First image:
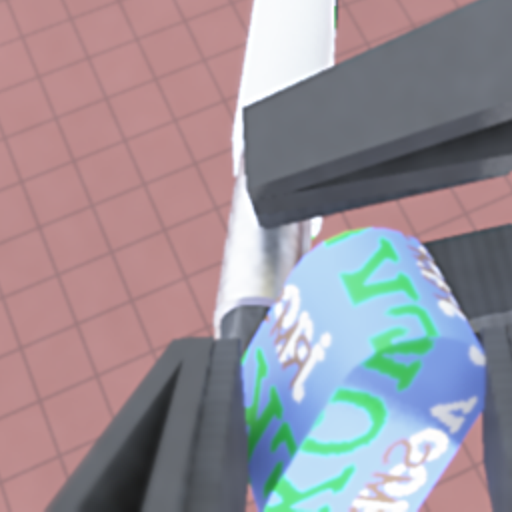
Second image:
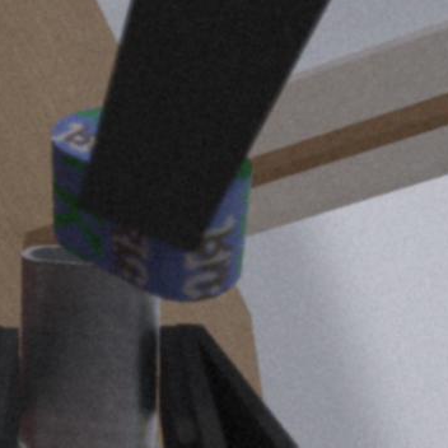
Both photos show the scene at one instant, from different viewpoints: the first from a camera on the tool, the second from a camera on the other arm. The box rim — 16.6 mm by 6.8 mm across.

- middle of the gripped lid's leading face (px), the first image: [328, 336]
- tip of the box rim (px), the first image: [256, 365]
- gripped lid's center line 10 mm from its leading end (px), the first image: [367, 428]
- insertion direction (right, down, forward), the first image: [0.05, -0.56, 0.83]
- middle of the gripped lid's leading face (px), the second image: [144, 248]
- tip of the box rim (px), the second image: [91, 256]
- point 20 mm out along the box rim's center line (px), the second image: [94, 87]
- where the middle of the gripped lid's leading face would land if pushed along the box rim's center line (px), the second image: [143, 276]
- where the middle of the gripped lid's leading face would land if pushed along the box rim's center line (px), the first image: [329, 307]
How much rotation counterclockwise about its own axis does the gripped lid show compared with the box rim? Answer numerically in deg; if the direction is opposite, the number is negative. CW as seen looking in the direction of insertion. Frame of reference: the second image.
-29
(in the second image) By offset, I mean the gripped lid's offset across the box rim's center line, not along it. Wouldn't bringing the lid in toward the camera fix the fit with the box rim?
No
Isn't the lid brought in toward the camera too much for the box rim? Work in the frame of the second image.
Yes
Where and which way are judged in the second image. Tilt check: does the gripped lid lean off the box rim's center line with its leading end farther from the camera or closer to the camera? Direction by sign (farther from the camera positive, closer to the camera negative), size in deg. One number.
+20
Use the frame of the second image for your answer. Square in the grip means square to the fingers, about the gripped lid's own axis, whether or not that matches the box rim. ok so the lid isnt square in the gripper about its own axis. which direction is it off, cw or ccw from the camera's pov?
cw
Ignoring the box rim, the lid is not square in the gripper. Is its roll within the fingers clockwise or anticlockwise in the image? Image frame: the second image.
Clockwise
